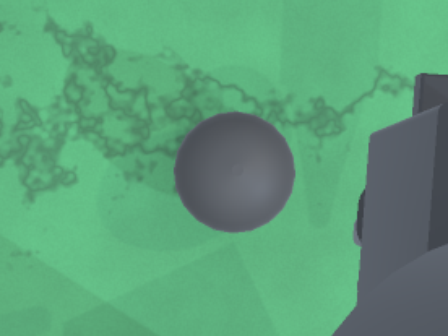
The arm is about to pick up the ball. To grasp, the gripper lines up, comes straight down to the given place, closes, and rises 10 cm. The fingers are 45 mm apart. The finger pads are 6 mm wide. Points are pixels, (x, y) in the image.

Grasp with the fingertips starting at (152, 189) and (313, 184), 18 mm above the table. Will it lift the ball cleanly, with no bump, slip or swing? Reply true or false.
true
